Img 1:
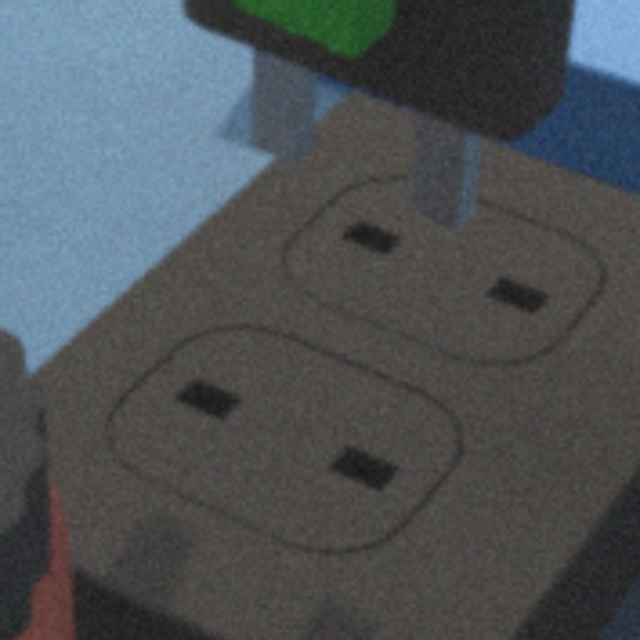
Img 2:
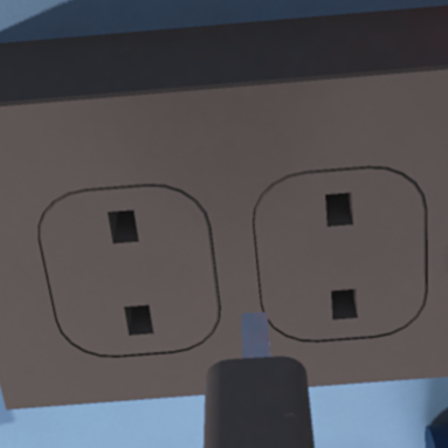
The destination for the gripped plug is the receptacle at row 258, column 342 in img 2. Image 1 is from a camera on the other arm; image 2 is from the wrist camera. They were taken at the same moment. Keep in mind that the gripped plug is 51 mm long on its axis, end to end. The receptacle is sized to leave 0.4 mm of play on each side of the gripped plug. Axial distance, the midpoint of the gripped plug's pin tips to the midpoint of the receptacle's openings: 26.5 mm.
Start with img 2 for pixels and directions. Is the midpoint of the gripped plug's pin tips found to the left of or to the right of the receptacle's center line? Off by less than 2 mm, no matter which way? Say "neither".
left

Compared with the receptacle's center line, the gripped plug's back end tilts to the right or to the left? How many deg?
0 degrees

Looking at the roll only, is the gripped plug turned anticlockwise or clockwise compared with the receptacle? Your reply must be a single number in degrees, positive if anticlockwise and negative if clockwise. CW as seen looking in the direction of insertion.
-1

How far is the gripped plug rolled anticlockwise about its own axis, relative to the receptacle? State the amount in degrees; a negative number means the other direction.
-1

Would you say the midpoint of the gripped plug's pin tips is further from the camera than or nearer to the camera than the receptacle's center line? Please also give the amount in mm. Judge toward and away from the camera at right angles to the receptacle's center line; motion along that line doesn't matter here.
0.5 mm further

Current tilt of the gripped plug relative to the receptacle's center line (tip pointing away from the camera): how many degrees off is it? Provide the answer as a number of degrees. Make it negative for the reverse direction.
0

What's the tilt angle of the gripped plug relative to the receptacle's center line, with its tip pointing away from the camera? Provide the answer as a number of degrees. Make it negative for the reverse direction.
0

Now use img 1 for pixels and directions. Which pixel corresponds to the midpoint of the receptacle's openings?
(285, 433)

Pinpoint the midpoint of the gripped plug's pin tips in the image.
(360, 182)

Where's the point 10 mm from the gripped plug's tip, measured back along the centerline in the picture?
(365, 109)

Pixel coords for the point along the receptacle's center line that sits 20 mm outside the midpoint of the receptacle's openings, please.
(291, 301)

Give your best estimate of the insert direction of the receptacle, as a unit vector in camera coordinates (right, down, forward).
[-0.05, 0.76, 0.65]

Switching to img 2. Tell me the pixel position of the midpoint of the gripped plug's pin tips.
(259, 379)

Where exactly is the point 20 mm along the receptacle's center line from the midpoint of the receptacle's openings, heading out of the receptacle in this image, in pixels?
(356, 337)

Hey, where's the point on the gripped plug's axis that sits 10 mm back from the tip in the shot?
(261, 431)

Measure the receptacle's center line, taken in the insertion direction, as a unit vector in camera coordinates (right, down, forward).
[-0.01, -0.39, 0.92]

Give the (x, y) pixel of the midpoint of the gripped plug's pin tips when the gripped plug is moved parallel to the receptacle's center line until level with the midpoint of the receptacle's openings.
(254, 269)

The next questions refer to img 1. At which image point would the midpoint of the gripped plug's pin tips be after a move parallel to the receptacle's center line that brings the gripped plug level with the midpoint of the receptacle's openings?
(348, 356)

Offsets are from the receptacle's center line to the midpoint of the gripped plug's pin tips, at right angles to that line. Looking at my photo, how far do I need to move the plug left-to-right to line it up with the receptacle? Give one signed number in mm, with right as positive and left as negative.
-7.2 mm
